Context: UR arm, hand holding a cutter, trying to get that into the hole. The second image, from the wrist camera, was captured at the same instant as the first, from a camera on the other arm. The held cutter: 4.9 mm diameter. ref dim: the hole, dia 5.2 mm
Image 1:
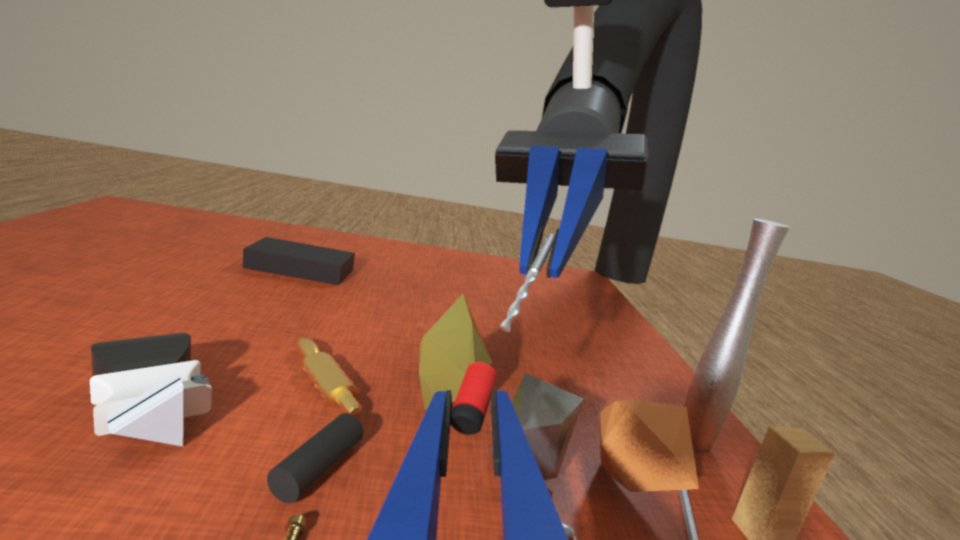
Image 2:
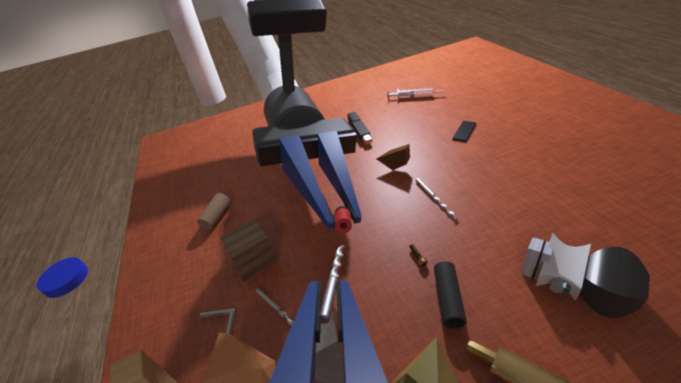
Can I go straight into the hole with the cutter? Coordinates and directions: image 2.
Not yet. Swing the cutter's tail end 8° right and 3° to the far side, pivoting on its leading end. Shift the cutter 0.28 cm right and 0.17 cm to the near side. Then slide it straight in.
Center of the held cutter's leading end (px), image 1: (504, 328)
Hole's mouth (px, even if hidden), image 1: (481, 373)
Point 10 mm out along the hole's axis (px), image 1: (488, 354)
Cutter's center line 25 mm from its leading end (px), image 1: (523, 291)
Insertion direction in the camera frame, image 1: [-0.26, 0.57, -0.78]
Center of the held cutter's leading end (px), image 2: (341, 247)
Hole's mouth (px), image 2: (343, 225)
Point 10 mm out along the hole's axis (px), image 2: (344, 232)
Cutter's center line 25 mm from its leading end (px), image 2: (336, 267)
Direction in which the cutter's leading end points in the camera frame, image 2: [0.11, -0.28, 0.95]
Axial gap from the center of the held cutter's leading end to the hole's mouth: 2.77 cm
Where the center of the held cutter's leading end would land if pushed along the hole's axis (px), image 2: (339, 228)
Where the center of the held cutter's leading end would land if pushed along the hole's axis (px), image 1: (489, 377)
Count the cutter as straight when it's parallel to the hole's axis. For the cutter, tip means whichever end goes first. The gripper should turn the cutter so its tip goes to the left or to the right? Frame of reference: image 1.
So the tip goes to the right.
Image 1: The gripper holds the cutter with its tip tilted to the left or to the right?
The tip is tilted to the left.
